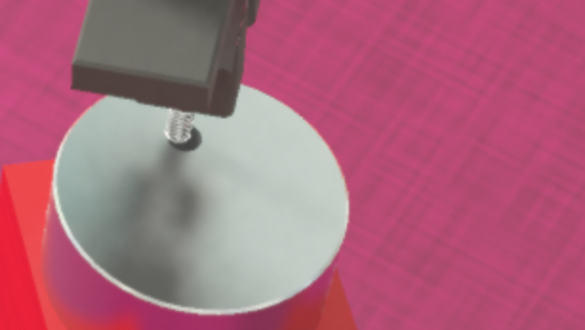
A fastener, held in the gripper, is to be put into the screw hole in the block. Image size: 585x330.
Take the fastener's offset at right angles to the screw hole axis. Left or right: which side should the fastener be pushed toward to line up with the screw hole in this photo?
right
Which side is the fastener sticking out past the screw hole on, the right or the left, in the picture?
left
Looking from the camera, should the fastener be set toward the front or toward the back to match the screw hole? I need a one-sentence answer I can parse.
It should be set toward the back.
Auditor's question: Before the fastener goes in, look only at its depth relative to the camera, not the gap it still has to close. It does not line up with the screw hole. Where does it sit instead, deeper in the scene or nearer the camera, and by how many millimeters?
Nearer the camera, 0.6 mm
